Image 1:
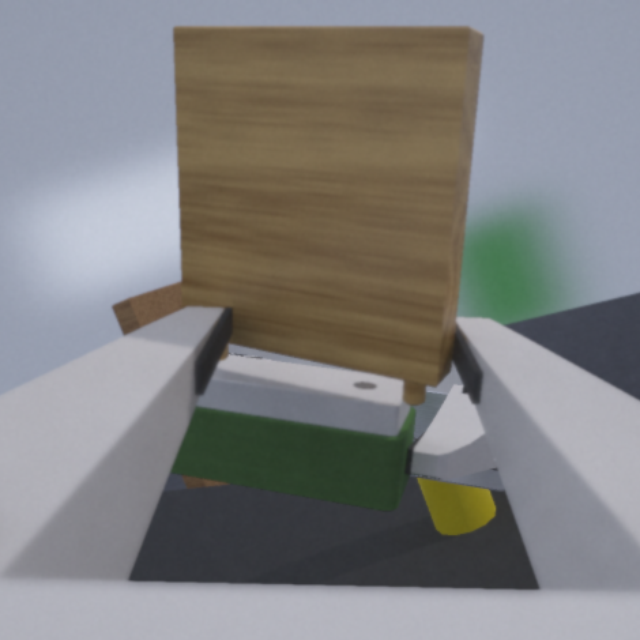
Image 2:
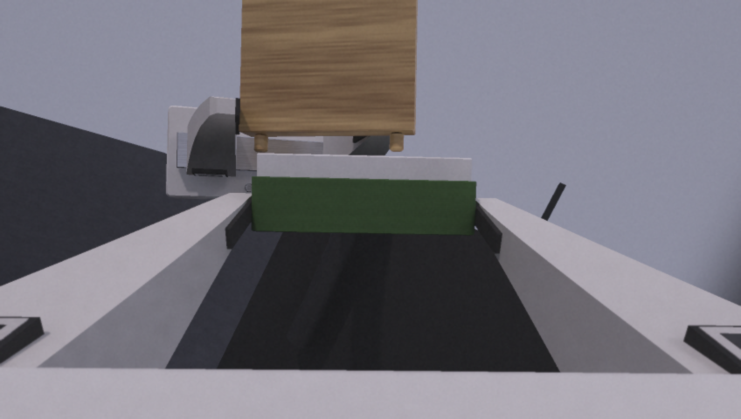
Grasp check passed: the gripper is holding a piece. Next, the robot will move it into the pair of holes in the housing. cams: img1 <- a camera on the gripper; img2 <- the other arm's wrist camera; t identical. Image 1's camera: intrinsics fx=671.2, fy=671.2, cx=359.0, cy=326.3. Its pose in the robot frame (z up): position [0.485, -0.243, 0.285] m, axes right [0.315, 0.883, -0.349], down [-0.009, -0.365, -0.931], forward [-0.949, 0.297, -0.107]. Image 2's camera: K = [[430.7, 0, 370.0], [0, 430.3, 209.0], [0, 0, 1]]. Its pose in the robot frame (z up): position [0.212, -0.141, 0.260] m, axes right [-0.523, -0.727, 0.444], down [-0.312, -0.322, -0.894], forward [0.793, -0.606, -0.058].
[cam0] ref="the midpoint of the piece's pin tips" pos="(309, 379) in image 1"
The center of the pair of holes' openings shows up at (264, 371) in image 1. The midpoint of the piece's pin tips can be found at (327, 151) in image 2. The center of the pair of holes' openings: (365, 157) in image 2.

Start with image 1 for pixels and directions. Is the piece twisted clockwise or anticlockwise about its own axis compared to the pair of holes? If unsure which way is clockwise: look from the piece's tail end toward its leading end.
clockwise
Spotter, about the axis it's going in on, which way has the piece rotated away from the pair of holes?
Clockwise
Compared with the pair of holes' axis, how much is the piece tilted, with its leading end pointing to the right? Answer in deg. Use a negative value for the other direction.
+1.4
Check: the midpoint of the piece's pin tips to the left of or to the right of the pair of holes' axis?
right
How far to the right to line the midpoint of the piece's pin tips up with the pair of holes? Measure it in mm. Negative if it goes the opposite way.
-10.1
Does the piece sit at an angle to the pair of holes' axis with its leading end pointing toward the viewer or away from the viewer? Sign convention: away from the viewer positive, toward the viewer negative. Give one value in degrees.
+4.5
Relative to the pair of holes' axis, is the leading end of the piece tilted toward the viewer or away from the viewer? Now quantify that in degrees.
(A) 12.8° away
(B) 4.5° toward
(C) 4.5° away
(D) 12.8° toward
C
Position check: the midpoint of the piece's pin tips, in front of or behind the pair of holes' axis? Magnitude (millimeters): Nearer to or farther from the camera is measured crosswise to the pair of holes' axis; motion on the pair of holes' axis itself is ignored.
in front, 10.8 mm
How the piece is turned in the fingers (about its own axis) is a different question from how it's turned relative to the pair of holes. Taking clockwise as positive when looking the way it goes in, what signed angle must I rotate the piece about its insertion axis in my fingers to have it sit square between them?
-25.8°
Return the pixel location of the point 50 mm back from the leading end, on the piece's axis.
(316, 141)
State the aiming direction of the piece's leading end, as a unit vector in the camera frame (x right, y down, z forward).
[-0.05, 0.95, 0.31]
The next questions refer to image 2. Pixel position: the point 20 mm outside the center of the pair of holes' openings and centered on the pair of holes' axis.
(366, 95)
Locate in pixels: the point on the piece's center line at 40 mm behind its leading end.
(329, 36)
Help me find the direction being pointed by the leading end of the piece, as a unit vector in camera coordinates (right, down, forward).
[-0.02, 1.00, -0.02]
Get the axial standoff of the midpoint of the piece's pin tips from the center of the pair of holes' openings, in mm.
2.0 mm
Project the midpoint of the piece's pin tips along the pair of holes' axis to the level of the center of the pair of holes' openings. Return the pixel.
(326, 157)
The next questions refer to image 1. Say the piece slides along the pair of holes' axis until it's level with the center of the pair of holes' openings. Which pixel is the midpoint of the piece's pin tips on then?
(309, 387)
